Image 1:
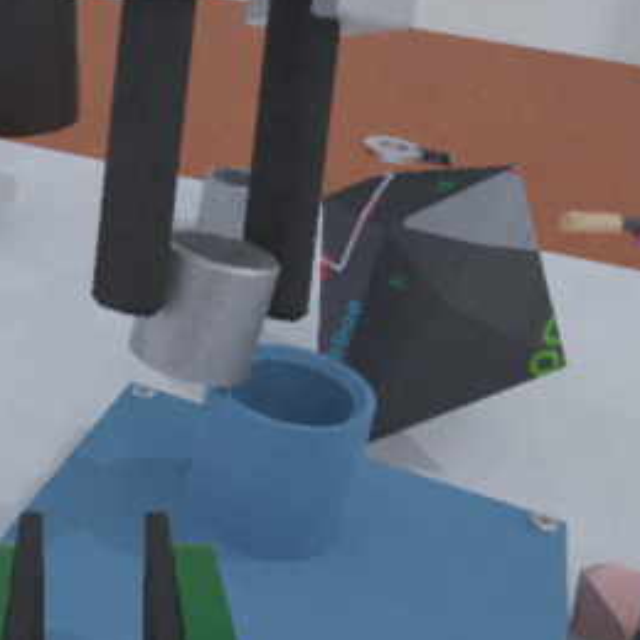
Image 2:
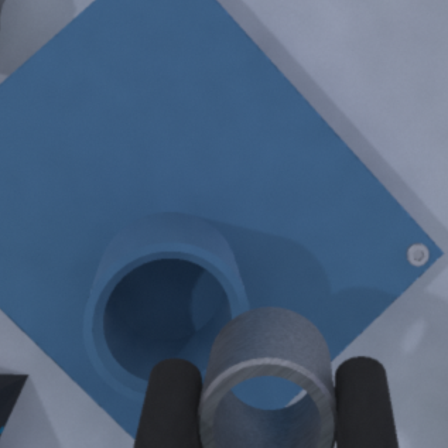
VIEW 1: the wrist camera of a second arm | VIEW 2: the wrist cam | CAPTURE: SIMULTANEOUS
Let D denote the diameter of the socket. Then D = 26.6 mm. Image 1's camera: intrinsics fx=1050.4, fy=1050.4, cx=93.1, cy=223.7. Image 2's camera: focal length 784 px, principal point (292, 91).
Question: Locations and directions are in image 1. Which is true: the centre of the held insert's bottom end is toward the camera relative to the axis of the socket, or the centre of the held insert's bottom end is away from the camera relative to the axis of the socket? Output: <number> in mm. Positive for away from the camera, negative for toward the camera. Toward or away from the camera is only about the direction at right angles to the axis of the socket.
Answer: -5.9
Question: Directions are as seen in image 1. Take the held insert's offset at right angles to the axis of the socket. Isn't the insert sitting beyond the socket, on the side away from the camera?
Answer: No
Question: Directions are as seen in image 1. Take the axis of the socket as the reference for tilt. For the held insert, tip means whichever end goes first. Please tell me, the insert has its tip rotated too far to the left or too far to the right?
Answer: Too far to the left.
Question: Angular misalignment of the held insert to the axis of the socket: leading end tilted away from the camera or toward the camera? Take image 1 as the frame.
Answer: toward
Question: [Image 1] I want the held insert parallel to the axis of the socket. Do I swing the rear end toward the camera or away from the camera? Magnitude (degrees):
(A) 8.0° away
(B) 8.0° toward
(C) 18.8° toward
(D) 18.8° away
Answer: B
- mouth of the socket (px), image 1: (291, 384)
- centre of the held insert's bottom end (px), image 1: (188, 357)
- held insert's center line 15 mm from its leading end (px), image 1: (207, 289)
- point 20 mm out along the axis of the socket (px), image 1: (310, 297)
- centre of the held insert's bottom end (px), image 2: (269, 365)
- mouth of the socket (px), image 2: (168, 324)
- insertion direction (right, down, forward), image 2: [-0.16, -0.05, 0.99]
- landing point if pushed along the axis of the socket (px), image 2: (267, 357)
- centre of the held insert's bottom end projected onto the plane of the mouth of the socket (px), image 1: (185, 376)
